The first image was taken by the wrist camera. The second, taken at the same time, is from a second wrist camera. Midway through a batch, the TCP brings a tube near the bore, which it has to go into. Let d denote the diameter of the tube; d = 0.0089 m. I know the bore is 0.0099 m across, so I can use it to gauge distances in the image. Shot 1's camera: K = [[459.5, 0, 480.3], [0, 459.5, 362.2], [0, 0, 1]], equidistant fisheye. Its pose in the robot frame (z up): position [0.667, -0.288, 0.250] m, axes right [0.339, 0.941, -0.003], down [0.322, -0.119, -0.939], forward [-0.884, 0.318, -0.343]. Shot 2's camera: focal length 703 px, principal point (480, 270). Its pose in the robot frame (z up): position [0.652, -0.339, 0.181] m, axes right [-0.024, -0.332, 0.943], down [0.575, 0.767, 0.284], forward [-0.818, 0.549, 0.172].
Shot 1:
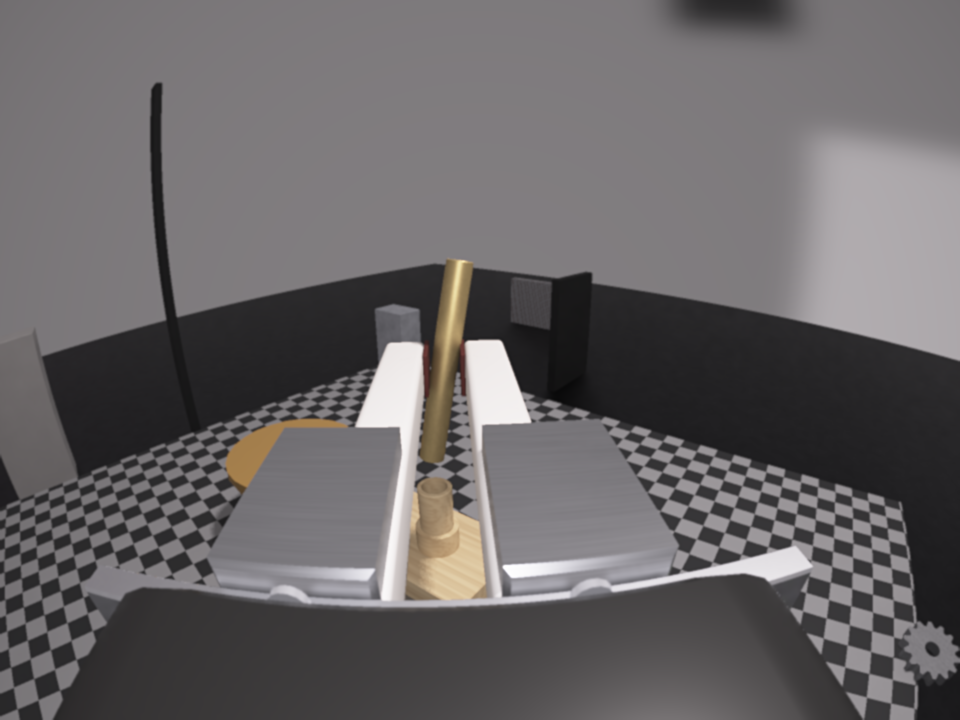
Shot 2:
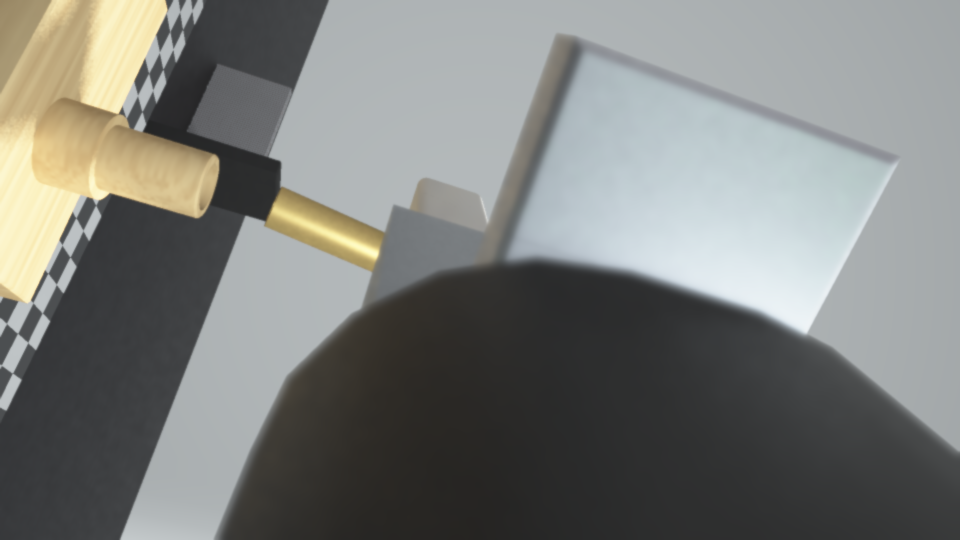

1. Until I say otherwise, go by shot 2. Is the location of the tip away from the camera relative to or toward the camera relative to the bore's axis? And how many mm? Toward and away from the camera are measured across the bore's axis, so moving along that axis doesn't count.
0 mm
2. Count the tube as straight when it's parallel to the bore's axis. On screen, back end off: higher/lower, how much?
Lower, 7°
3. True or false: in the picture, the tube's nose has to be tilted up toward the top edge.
False
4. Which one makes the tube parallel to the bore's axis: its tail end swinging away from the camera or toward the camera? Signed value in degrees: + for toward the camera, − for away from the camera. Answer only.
9
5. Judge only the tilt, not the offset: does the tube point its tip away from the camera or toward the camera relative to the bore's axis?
Toward
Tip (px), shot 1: (431, 457)
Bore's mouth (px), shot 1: (434, 486)
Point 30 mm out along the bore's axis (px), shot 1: (430, 415)
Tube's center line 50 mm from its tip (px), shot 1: (451, 319)
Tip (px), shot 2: (272, 206)
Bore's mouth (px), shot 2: (208, 187)
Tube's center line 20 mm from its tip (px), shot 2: (362, 245)
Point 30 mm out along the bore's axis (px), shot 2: (353, 230)
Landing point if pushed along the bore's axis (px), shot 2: (208, 186)
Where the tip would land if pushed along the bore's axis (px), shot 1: (433, 486)
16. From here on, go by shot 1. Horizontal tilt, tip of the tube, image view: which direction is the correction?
Right
